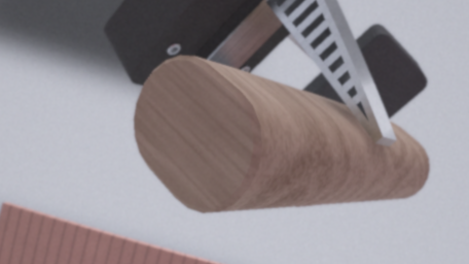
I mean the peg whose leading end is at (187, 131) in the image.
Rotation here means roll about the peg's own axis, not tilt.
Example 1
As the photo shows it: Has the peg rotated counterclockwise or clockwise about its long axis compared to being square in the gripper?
counterclockwise

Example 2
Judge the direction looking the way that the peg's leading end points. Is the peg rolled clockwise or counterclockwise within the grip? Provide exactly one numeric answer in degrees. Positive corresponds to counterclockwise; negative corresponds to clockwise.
-15

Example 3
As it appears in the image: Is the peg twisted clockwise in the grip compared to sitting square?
no

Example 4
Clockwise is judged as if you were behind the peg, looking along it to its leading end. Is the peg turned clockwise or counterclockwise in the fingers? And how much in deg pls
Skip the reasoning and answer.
clockwise, 15°
